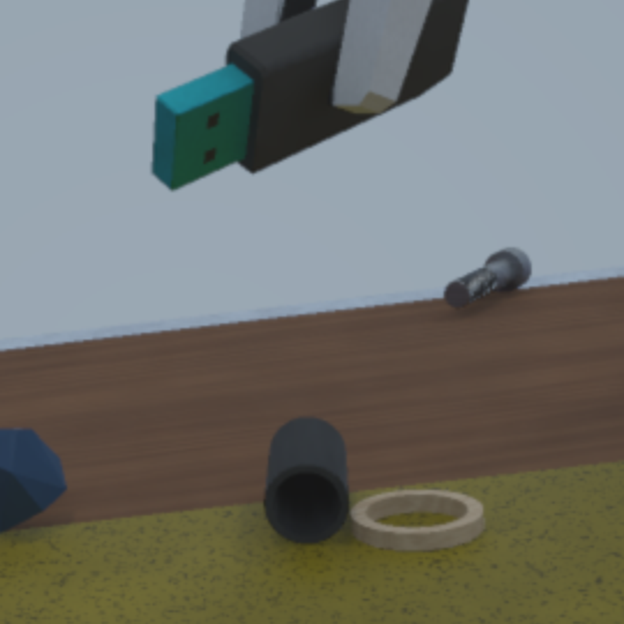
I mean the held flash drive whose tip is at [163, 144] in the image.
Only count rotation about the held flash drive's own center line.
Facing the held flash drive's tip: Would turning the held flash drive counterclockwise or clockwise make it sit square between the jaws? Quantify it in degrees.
Counterclockwise, 31.7°
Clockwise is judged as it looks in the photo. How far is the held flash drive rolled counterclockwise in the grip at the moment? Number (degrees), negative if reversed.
-31.7
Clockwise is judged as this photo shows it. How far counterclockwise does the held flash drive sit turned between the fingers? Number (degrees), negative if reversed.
-31.7
